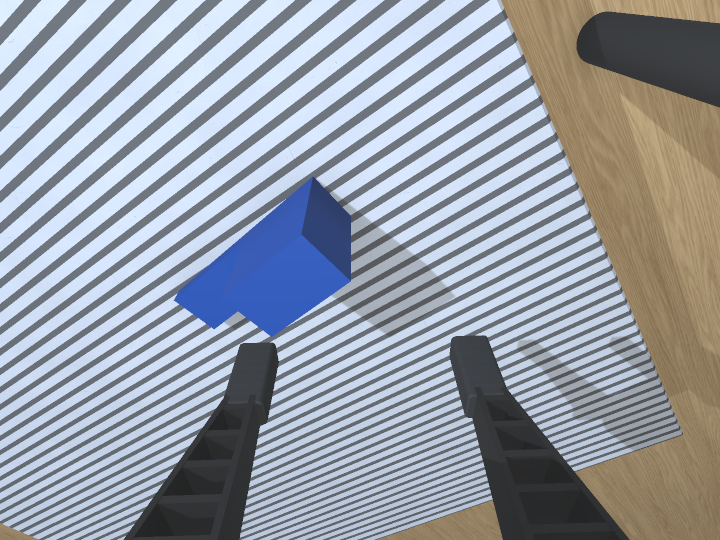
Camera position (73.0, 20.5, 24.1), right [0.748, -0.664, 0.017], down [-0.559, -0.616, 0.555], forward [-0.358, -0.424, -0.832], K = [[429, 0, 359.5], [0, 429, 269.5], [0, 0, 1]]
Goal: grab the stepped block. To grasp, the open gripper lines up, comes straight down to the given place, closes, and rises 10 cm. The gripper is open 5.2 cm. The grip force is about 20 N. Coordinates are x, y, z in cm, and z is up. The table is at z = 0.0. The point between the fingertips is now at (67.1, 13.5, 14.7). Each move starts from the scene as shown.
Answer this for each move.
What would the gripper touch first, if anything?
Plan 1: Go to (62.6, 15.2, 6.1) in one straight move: The stepped block
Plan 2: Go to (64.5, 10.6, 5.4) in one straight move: The stepped block
